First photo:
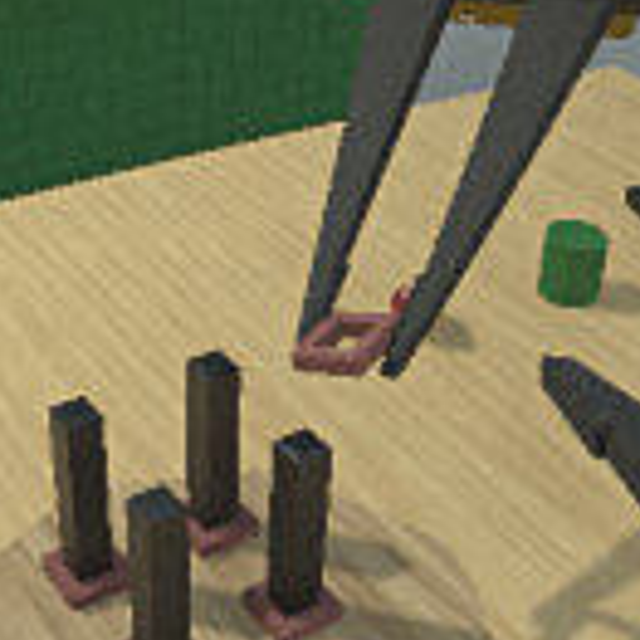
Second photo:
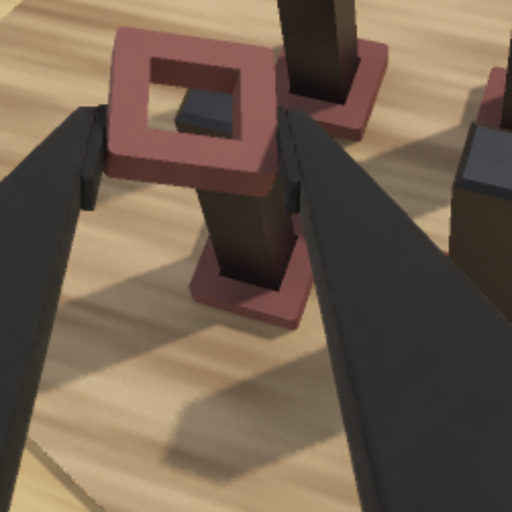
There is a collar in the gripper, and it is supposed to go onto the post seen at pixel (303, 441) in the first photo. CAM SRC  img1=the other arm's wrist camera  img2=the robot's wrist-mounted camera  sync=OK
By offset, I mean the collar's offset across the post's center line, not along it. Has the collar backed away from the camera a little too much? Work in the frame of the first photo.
Yes

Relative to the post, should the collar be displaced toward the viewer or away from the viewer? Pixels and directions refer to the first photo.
Toward the viewer

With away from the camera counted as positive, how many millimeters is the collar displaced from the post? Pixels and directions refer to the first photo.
13 mm

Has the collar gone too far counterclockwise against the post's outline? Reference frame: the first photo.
Yes

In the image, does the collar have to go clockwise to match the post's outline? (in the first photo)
Yes.

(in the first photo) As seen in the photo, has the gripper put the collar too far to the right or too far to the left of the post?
It has put it too far to the right.

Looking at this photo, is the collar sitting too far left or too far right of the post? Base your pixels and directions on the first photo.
It's sitting too far right.

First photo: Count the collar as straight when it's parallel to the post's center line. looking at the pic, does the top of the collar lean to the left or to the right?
left

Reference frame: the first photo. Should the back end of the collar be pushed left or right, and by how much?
Right, 21°

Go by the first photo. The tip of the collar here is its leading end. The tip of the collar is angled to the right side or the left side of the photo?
It is angled to the right side.

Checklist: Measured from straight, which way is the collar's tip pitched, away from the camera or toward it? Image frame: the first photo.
The tip is pitched 4° toward the camera.

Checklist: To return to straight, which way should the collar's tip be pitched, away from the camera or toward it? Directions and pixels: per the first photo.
The tip should be pitched 4° away from the camera.

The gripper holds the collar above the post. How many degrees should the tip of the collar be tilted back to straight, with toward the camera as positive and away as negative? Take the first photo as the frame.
-4°
